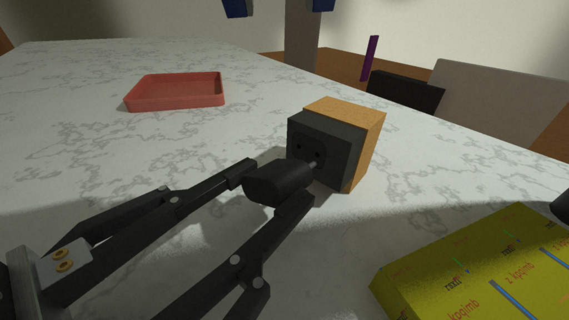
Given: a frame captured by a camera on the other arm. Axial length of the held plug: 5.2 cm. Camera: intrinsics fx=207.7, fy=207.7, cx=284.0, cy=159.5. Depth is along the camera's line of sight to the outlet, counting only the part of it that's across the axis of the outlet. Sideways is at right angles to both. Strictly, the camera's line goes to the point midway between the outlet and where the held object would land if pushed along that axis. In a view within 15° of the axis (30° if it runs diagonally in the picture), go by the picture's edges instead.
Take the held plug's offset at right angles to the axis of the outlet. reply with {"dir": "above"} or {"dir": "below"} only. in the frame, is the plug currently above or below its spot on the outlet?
{"dir": "below"}
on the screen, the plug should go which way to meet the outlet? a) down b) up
b
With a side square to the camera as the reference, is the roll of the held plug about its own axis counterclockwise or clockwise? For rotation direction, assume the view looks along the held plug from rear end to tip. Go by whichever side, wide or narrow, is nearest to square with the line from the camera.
Clockwise
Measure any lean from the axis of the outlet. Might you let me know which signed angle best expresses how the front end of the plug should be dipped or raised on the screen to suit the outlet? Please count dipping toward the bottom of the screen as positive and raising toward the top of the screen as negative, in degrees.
-4°
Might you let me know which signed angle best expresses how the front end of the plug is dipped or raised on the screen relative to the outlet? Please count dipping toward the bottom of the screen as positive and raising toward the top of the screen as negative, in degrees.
+4°
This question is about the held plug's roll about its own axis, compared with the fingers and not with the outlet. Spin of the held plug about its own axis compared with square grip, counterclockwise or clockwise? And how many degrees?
Counterclockwise, 24°
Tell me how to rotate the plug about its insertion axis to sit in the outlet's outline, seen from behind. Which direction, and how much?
Clockwise, 24 degrees
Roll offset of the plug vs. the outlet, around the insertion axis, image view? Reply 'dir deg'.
ccw 24
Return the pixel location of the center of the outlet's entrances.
(307, 150)
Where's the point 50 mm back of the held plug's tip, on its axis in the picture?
(261, 190)
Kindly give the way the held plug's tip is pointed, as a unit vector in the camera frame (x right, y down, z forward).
[0.67, -0.37, 0.64]
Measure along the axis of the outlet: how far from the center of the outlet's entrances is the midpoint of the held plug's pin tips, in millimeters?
8.5 mm
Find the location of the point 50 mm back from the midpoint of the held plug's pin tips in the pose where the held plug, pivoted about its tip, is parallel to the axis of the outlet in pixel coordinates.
(263, 195)
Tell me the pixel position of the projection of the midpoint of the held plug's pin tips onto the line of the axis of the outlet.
(301, 154)
